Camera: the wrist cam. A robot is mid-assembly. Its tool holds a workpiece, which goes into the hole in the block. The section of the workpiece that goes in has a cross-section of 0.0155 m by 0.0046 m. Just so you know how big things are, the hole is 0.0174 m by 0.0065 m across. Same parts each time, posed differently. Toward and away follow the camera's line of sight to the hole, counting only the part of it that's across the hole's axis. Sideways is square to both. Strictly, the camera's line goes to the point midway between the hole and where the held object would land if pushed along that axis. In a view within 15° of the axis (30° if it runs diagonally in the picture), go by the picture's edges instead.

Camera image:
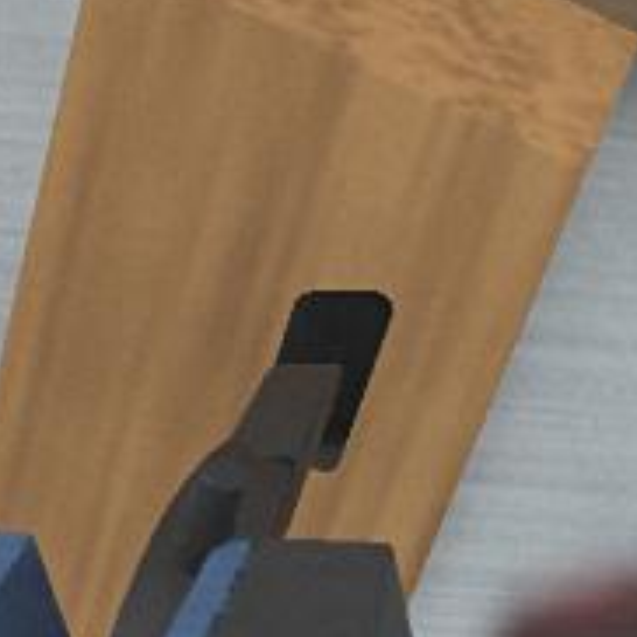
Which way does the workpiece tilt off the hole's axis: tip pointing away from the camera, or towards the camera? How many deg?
0°

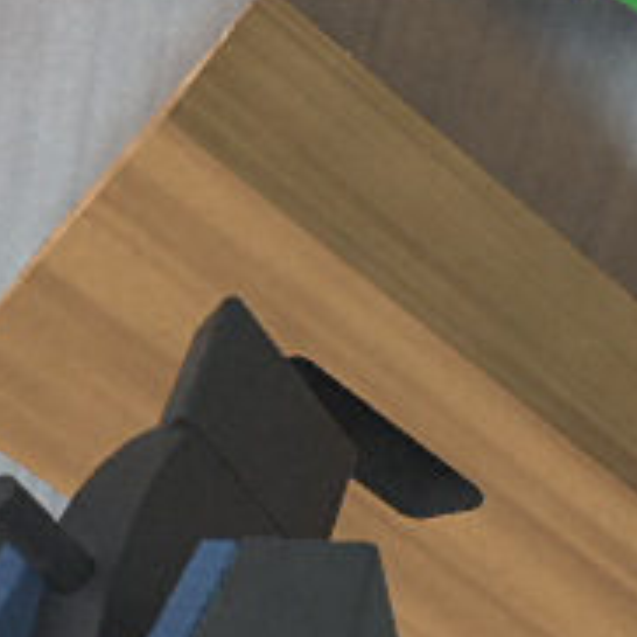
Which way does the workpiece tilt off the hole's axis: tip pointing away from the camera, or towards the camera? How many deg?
Towards, 10°
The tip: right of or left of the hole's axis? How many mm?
Left, 8 mm

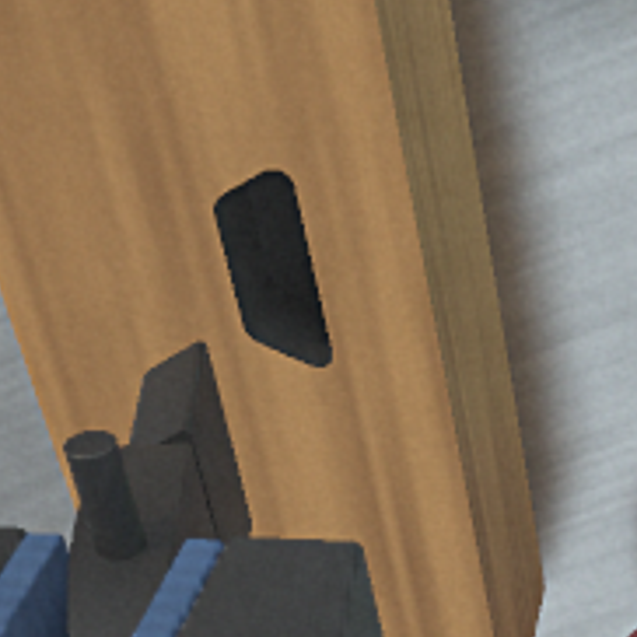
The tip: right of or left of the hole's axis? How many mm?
0 mm

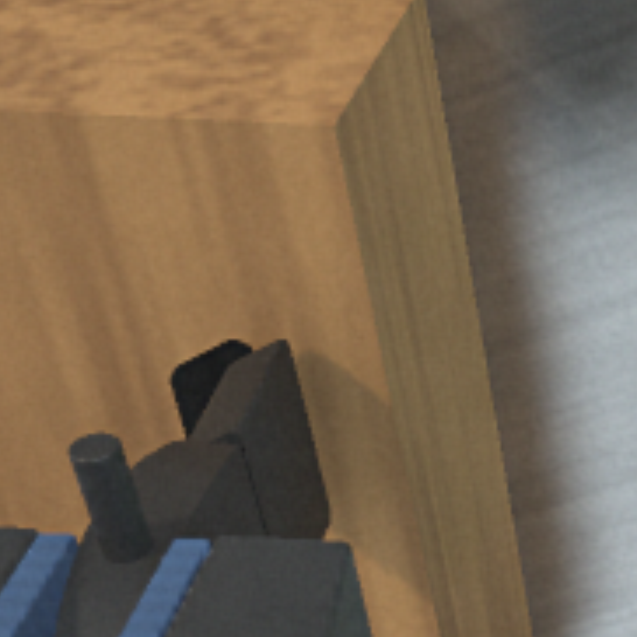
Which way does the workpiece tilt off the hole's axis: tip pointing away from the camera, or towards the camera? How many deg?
0°
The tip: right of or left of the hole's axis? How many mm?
Right, 2 mm

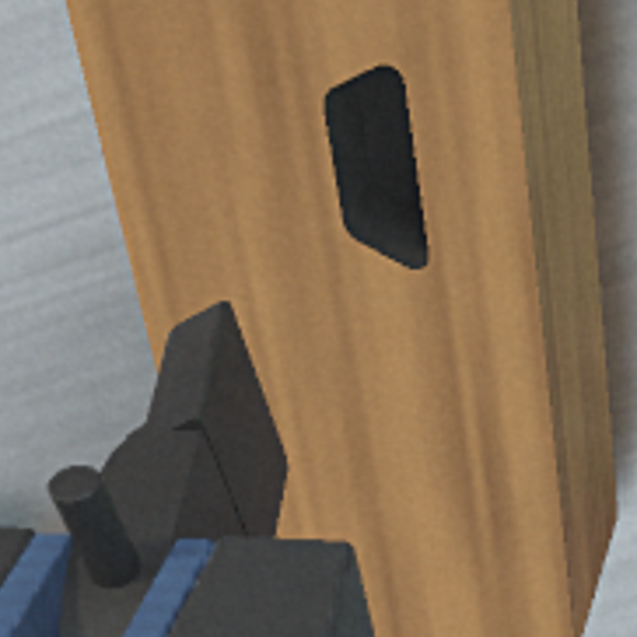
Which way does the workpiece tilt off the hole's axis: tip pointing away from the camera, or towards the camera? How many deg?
Towards, 5°
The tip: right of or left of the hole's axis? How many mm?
Left, 1 mm

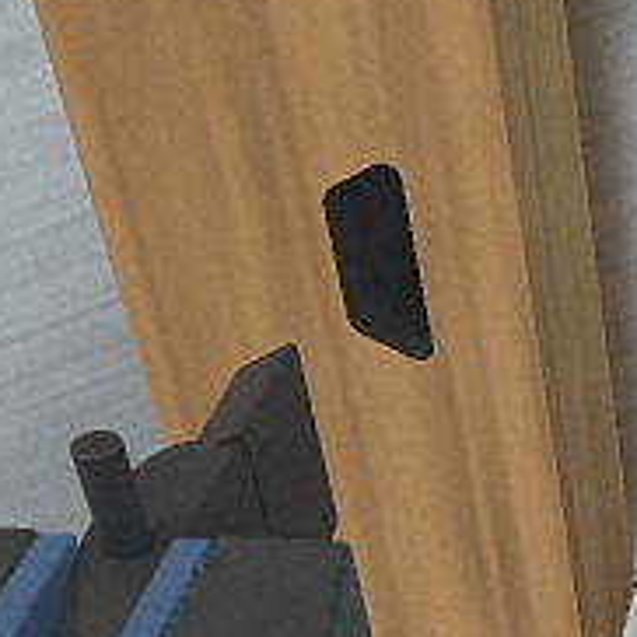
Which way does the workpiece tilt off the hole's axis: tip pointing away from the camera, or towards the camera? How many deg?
0°
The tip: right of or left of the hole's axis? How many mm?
0 mm

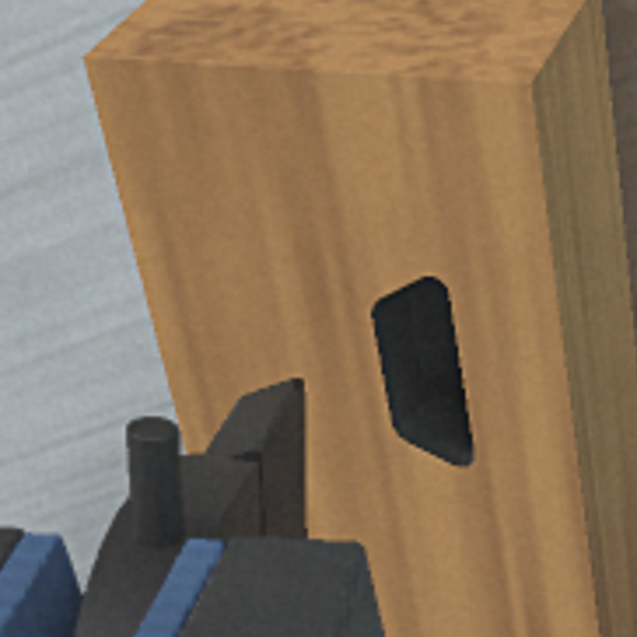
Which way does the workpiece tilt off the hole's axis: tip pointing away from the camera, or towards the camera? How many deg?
Away, 6°
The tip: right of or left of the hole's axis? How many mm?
Left, 5 mm

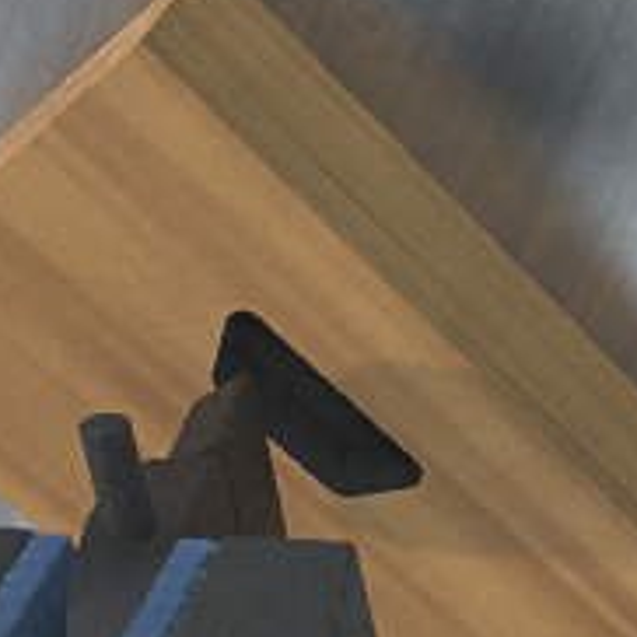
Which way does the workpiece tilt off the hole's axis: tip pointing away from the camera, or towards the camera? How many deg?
0°
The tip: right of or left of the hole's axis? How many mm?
Left, 3 mm
